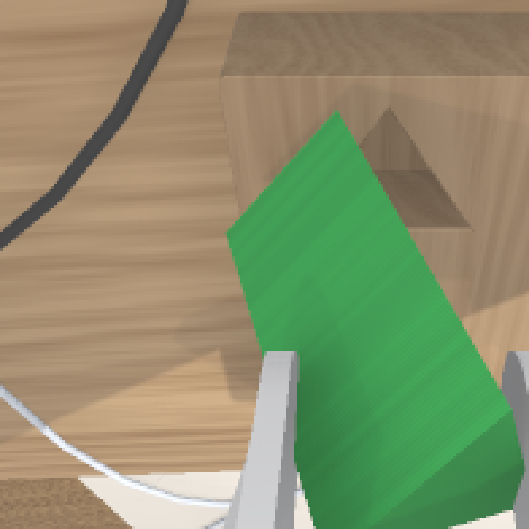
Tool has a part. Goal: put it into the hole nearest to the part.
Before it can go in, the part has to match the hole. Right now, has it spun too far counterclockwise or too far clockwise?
clockwise
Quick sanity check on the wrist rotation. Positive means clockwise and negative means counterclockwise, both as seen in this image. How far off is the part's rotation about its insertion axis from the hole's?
14.7°
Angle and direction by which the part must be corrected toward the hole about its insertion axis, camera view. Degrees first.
14.7° counterclockwise
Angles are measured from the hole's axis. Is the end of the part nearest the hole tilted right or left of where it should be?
left
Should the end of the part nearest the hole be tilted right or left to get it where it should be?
right
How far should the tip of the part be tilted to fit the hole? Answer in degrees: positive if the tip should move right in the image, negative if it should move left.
+20.3°
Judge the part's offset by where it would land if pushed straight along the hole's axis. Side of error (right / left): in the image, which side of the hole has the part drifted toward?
Left
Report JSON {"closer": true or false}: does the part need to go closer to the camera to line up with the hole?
{"closer": false}
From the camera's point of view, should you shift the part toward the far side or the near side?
The far side
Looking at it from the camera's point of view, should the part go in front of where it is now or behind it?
behind
